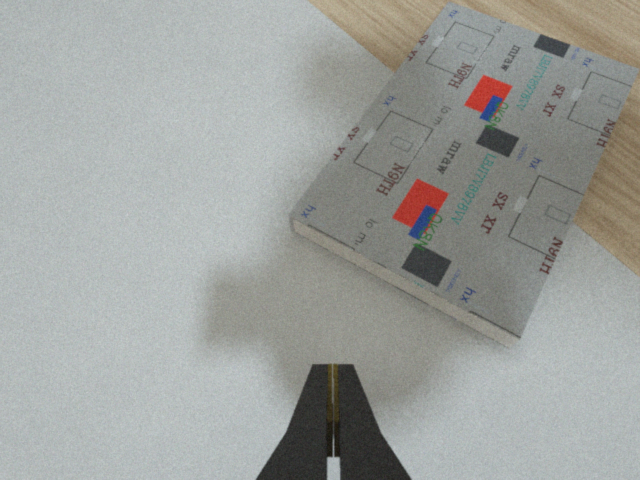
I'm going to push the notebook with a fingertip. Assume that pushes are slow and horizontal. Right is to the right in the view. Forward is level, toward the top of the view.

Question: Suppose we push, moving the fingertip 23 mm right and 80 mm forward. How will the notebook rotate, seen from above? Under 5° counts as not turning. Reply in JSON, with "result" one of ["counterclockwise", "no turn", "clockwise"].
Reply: {"result": "clockwise"}

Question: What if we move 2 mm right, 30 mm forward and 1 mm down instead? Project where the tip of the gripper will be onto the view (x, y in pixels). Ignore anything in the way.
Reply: [338, 287]

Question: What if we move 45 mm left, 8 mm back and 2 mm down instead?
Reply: [184, 406]

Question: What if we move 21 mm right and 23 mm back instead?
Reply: [410, 462]

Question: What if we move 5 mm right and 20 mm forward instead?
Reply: [347, 316]
